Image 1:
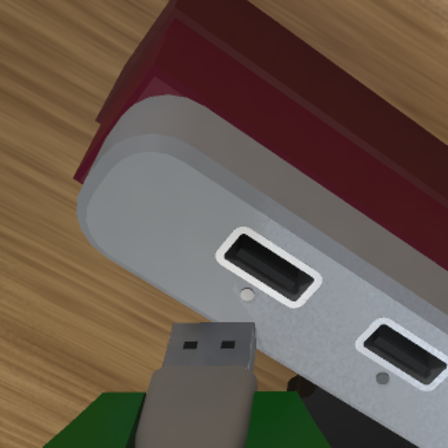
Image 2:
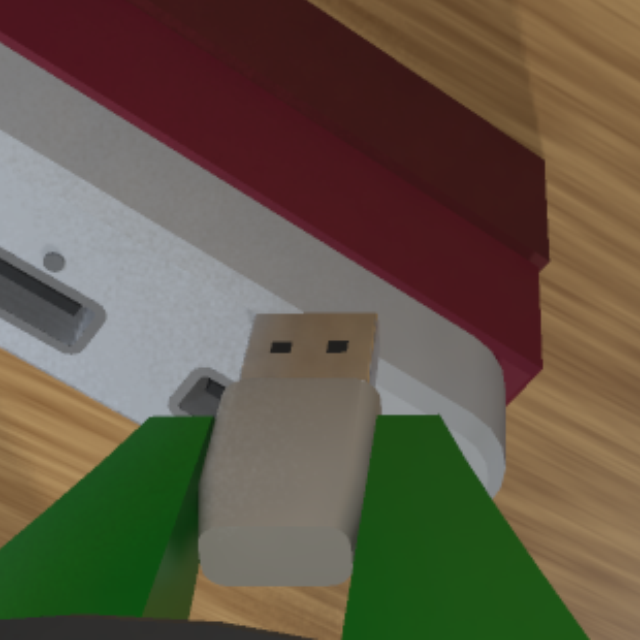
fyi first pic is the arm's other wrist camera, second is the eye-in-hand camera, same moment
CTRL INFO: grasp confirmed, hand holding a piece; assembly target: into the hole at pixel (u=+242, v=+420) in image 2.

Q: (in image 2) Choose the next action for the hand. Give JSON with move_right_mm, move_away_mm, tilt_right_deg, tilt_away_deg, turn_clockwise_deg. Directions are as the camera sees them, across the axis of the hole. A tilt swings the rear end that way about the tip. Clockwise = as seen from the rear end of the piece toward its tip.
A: {"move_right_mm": -5.4, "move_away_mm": 12.9, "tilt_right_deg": 0, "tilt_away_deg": 0, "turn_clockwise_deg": 38}
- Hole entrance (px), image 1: x=269, y=268
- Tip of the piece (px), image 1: x=214, y=334
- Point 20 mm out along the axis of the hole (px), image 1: x=258, y=355
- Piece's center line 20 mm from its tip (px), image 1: x=197, y=425
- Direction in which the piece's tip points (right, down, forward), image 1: [0.01, -0.49, 0.87]
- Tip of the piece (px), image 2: x=317, y=330
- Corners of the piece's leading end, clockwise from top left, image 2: x=254, y=312, x=378, y=311, x=380, y=348, x=258, y=349
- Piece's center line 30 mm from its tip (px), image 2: x=276, y=551
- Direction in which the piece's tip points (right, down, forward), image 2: [0.01, -0.49, 0.87]
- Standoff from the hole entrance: 0 mm
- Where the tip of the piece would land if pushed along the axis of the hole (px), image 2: x=318, y=329
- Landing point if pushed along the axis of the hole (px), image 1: x=215, y=333
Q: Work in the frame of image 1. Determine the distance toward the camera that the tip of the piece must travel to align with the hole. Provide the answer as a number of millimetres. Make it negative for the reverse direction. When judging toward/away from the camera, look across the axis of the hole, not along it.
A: 13
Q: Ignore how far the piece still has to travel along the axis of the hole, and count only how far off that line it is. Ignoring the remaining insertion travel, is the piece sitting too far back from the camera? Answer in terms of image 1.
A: Yes.
